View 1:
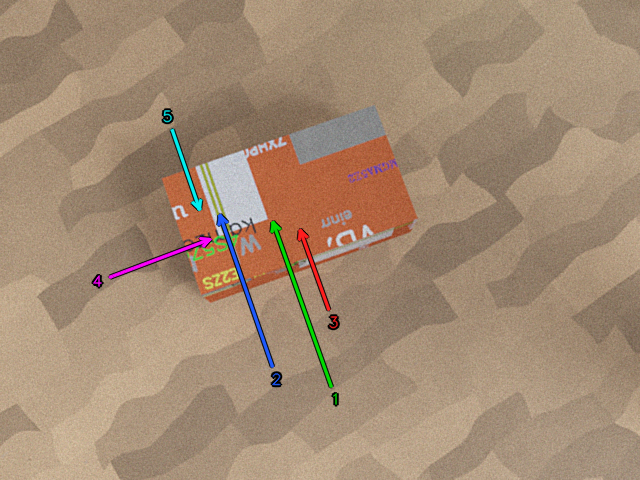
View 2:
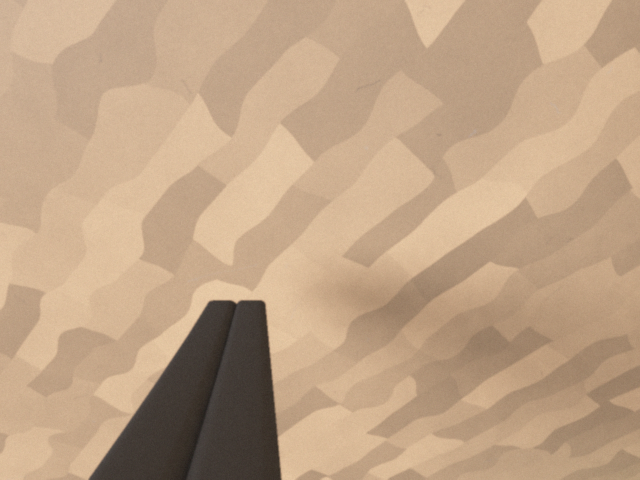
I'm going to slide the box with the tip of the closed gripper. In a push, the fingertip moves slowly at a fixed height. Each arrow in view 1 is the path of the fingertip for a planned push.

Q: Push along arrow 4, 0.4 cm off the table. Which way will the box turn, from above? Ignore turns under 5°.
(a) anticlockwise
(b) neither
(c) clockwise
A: b
